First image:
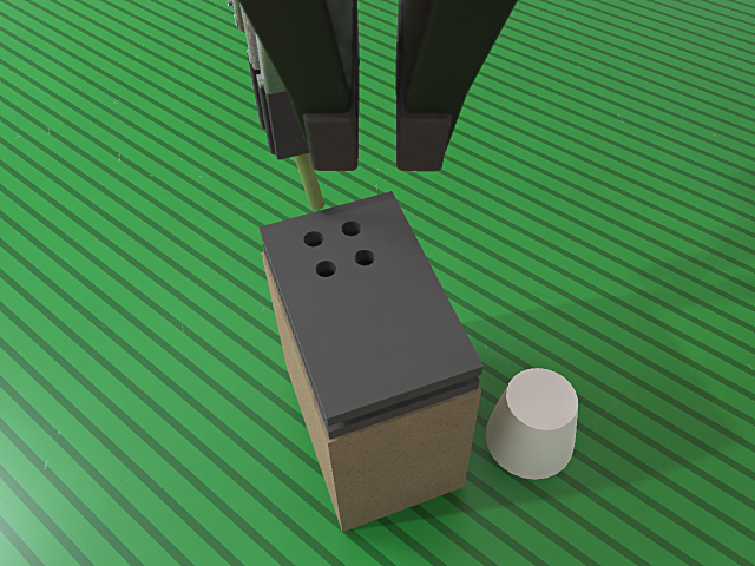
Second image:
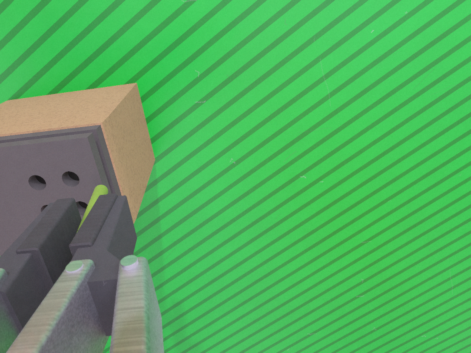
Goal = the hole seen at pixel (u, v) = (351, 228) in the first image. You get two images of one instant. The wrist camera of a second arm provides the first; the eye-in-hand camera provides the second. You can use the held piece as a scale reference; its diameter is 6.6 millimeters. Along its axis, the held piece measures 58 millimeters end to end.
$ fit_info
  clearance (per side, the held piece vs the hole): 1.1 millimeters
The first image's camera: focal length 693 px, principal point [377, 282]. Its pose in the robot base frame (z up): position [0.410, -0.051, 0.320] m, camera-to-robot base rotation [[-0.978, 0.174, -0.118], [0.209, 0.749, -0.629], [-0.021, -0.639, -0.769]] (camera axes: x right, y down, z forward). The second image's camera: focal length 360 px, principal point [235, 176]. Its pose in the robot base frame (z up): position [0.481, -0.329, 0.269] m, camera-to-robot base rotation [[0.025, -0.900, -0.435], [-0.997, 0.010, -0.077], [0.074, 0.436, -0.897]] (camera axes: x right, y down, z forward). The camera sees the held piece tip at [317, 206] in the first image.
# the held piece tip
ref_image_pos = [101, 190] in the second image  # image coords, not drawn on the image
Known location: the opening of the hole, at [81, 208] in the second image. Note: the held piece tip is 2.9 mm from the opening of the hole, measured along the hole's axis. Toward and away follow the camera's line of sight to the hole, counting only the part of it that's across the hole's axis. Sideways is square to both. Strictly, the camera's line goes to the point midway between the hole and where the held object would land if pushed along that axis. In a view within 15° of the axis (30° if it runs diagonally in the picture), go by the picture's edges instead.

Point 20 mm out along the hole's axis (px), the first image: [350, 197]
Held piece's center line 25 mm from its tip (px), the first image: [303, 159]
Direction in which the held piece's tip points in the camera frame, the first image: [0.19, 0.72, 0.67]
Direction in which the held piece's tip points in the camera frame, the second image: [-0.23, -0.30, 0.93]
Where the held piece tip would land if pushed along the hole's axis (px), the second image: [103, 187]
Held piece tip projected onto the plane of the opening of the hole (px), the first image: [318, 211]
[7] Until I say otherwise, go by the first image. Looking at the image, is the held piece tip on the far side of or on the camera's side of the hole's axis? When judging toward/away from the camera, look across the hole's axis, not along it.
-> Far side
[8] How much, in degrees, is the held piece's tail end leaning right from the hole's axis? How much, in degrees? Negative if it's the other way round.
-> -10
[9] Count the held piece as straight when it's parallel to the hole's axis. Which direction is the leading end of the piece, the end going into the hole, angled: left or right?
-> right
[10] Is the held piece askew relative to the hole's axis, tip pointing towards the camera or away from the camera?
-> Towards
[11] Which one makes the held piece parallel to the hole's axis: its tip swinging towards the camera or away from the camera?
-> Away
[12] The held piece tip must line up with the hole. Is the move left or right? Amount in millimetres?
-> Right, 14 mm
